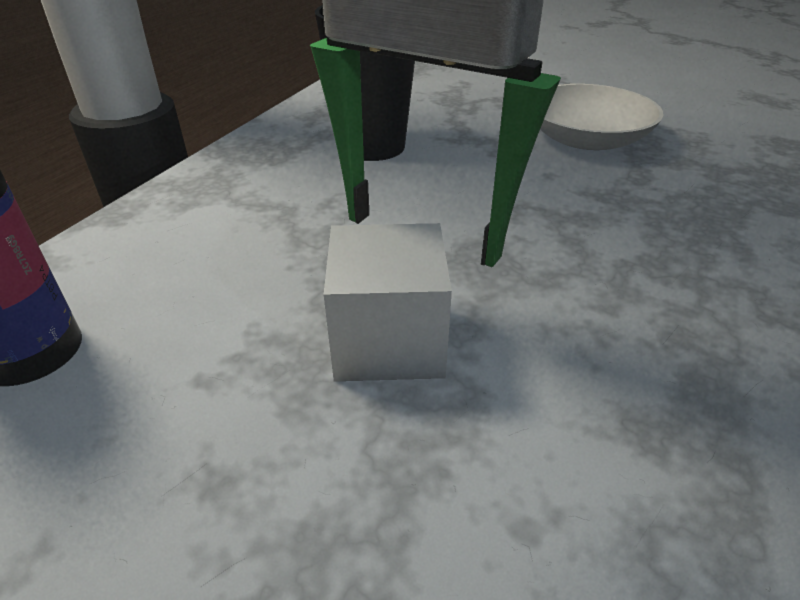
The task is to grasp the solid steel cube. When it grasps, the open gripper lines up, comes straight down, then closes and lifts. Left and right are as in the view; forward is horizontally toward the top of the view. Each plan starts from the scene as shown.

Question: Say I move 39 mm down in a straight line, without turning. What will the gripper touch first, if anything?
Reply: Nothing

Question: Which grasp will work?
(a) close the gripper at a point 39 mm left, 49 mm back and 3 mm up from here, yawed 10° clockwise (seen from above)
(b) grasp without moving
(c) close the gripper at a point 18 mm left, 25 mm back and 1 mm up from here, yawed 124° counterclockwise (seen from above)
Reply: (c)

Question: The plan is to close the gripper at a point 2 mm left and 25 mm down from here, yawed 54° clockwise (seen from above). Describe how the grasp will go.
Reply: A finger hits the solid steel cube on the way in.

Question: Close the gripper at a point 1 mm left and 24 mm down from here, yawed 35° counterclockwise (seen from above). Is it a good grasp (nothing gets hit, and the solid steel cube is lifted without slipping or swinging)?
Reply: No.
